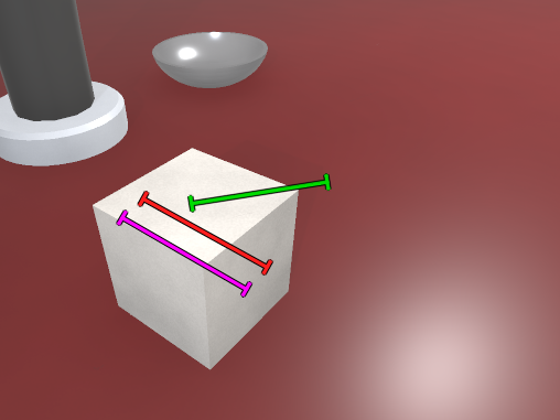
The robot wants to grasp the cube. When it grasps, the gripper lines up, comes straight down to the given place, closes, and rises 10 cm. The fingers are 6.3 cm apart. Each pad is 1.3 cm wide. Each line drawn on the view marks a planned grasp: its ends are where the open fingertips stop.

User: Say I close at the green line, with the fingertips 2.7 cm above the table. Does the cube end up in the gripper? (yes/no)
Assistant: no
